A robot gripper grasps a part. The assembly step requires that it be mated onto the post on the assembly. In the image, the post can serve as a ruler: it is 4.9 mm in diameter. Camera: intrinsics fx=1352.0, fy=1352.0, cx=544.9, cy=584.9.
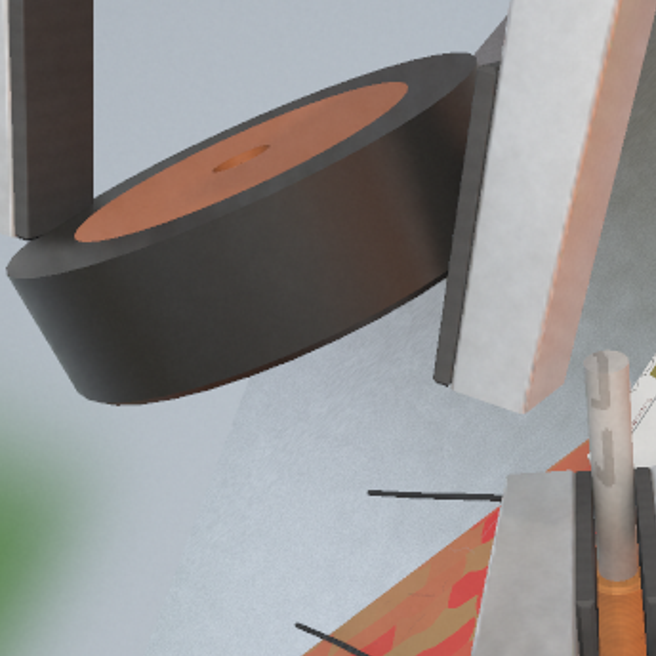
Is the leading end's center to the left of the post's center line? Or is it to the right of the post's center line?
left
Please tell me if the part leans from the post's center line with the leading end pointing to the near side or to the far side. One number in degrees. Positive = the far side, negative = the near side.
-10.2
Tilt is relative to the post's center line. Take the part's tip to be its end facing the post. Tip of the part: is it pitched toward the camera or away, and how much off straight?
Toward, 10.2°
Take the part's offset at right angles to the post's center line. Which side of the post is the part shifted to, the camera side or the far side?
The far side, 7.9 mm.
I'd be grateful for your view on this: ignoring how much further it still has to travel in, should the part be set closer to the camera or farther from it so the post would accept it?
closer
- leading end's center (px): (302, 283)
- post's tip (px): (606, 361)
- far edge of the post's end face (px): (602, 350)
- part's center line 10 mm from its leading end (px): (259, 195)
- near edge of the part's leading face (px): (274, 370)
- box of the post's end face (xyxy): [583, 350, 628, 373]
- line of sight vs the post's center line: 59.7°
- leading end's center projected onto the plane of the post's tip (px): (319, 362)
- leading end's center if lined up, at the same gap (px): (601, 280)
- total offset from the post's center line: 31.9 mm
